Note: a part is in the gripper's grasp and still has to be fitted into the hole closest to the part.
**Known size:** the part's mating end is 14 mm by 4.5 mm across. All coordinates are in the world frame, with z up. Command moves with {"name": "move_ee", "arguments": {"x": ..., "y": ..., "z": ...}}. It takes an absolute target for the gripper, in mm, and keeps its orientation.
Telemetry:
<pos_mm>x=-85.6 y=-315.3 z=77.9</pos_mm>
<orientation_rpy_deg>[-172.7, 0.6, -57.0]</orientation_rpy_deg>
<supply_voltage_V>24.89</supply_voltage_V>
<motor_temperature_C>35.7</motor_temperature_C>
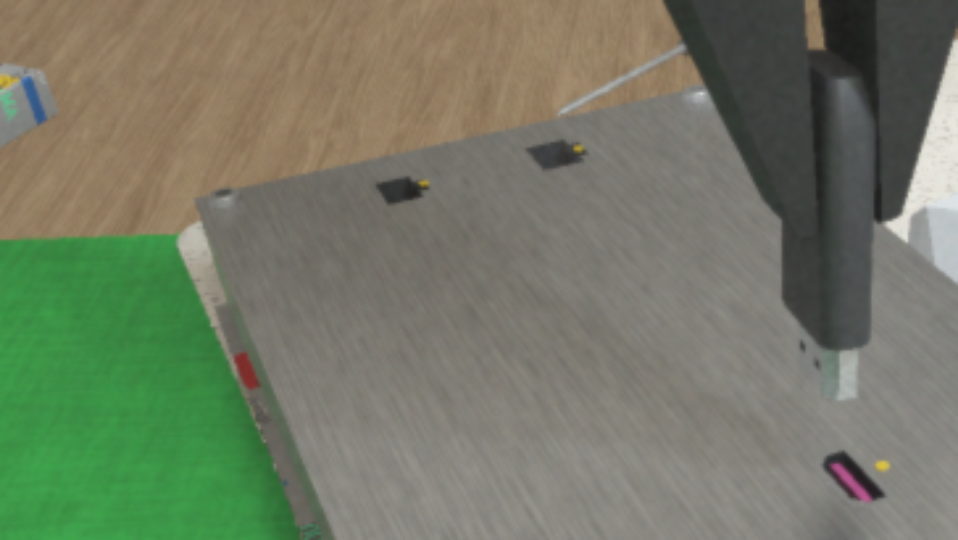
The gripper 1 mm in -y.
{"name": "move_ee", "arguments": {"x": -85.6, "y": -316.3, "z": 77.9}}
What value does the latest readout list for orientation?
[-172.7, 0.6, -57.0]
